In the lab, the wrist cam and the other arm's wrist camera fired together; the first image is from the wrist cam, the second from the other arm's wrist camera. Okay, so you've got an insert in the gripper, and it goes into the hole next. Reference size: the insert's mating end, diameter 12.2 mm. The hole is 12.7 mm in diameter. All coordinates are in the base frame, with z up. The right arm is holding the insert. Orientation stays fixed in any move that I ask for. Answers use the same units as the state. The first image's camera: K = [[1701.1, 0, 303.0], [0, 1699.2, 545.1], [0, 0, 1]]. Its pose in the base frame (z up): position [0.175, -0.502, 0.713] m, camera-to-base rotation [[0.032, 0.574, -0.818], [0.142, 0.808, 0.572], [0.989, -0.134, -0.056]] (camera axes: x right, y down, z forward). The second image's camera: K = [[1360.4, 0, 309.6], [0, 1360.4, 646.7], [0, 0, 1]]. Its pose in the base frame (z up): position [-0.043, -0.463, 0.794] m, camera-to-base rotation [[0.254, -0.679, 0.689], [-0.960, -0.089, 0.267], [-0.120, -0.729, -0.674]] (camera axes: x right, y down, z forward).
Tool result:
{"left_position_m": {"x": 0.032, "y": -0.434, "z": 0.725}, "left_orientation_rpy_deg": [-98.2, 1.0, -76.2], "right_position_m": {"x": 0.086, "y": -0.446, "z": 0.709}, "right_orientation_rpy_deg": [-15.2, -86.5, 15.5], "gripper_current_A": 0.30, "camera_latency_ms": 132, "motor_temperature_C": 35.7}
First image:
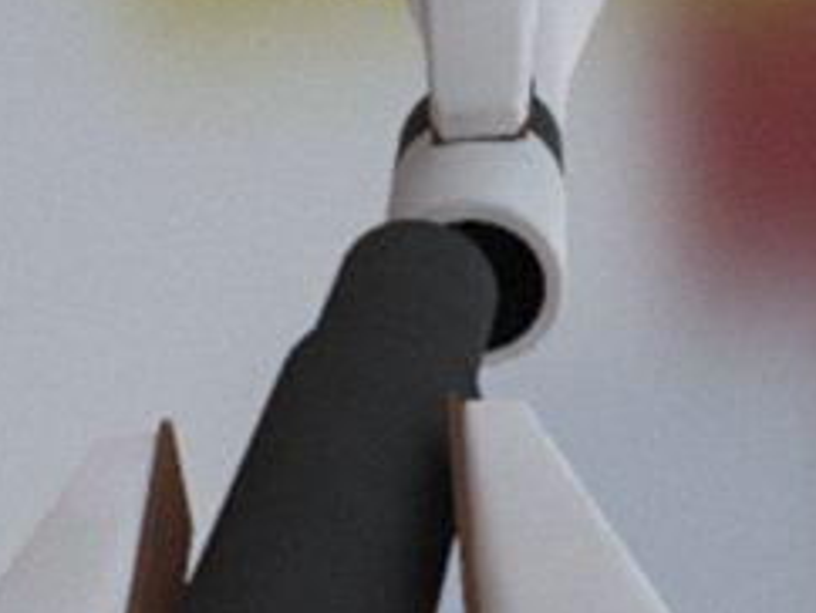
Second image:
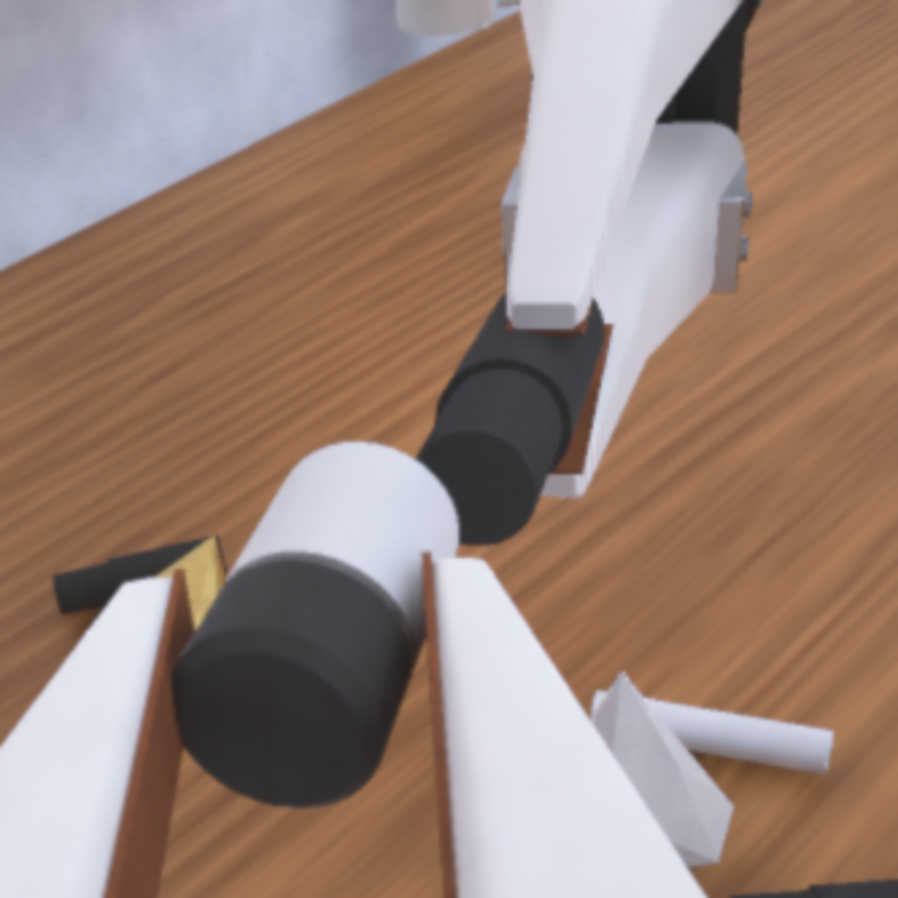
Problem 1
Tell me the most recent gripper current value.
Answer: 0.30 A

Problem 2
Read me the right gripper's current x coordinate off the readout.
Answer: 0.086
